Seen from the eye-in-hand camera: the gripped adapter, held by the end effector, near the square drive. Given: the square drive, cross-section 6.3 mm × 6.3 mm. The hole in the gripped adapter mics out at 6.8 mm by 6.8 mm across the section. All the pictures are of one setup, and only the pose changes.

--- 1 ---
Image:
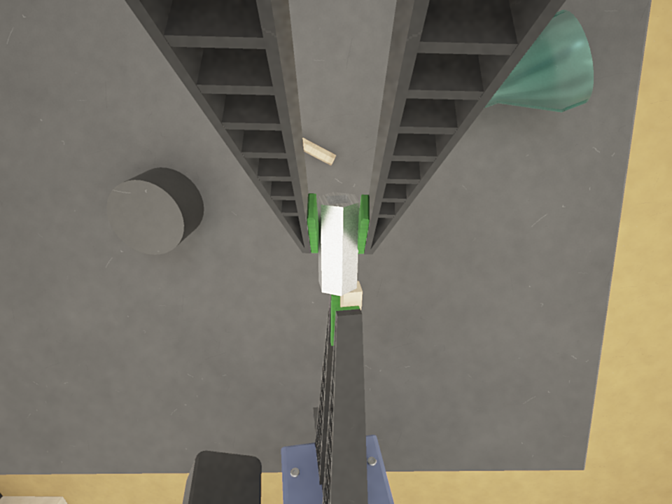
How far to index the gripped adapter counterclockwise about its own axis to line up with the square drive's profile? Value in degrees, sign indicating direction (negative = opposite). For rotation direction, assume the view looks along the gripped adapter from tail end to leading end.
-3

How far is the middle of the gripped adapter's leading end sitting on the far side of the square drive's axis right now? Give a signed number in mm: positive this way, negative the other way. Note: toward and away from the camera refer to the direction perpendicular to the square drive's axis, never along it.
0
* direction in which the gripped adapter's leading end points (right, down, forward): [-0.01, 0.88, 0.47]
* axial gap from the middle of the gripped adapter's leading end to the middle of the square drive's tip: 0 mm

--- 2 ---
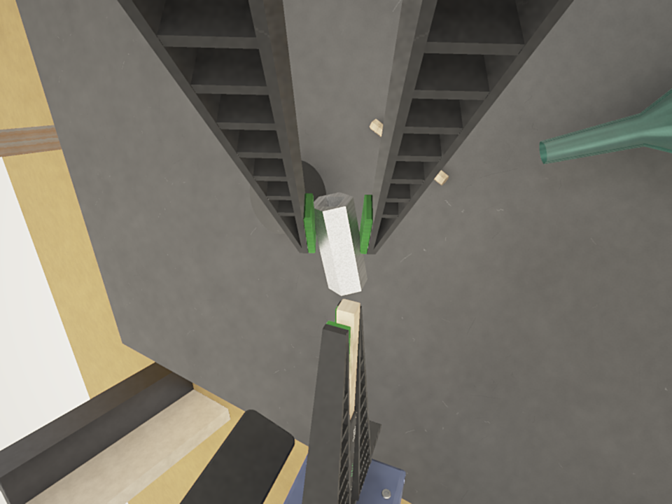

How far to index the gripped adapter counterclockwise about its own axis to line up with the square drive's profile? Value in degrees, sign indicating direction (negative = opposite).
0

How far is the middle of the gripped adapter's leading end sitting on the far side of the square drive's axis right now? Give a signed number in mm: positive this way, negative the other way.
5
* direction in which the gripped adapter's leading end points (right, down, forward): [0.17, 0.85, 0.50]
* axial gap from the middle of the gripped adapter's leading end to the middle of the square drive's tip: 6 mm

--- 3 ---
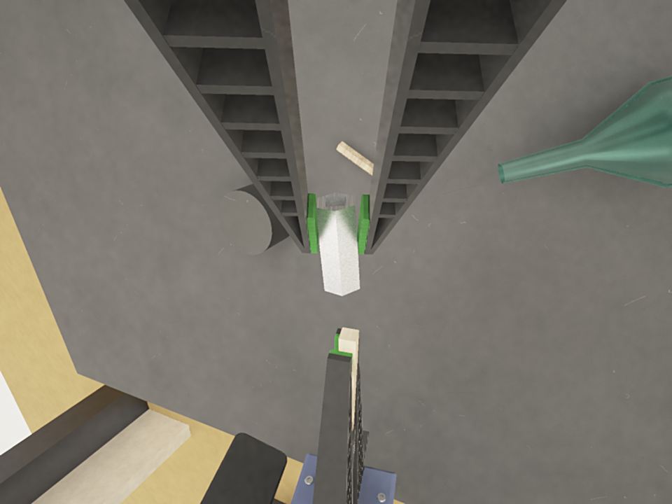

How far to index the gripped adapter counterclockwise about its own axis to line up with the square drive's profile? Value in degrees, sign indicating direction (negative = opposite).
-13

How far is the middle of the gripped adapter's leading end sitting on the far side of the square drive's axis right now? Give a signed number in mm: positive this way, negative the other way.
1
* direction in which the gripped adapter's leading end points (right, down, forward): [0.07, 0.85, 0.52]
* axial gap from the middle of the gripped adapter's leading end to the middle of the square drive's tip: 21 mm

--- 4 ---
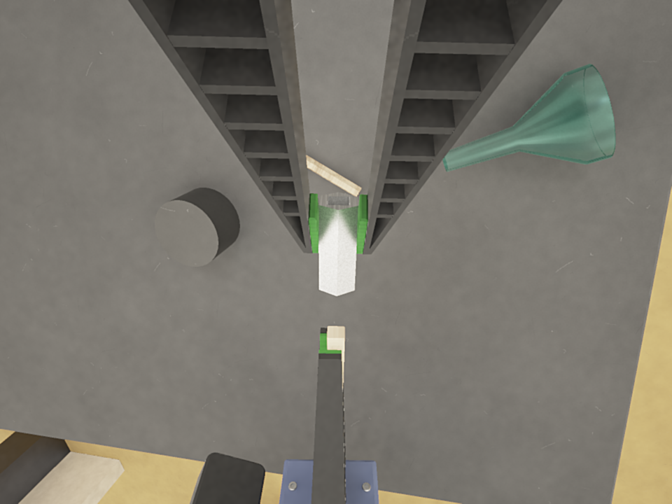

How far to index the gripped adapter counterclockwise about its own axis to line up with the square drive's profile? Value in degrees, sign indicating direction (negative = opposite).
0

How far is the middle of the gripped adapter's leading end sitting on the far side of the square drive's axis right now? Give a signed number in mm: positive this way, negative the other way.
0
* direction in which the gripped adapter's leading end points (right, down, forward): [-0.02, 0.86, 0.51]
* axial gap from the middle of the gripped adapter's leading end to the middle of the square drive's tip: 21 mm

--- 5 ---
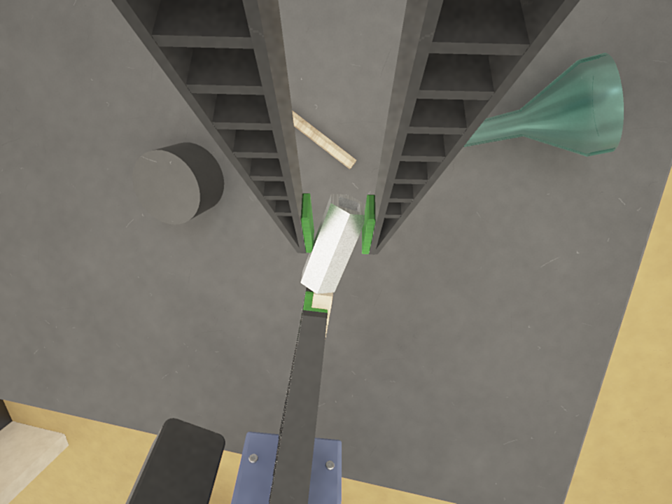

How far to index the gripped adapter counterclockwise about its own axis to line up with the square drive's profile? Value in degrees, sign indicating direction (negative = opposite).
0

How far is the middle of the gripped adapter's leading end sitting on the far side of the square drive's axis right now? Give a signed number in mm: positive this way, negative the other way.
0
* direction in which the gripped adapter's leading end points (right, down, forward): [-0.34, 0.80, 0.50]
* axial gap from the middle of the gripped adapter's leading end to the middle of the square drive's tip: 3 mm

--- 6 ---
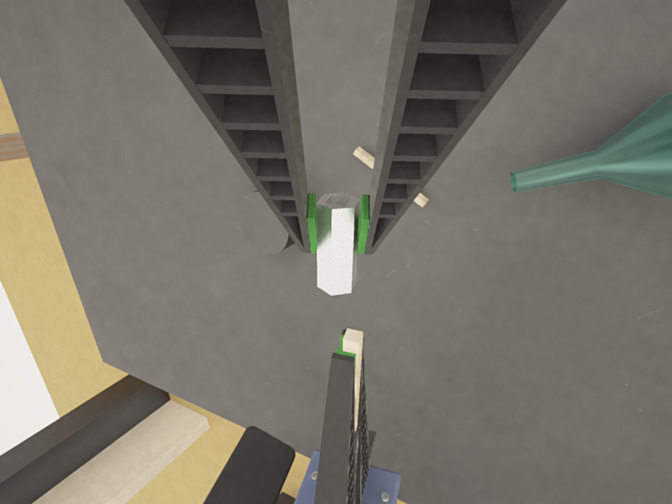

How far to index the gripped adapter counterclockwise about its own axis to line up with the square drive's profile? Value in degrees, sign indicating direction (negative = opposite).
0

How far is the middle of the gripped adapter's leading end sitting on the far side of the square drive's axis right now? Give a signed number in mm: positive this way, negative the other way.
-3
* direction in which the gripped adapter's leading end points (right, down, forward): [-0.02, 0.86, 0.51]
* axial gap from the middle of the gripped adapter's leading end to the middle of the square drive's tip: 25 mm
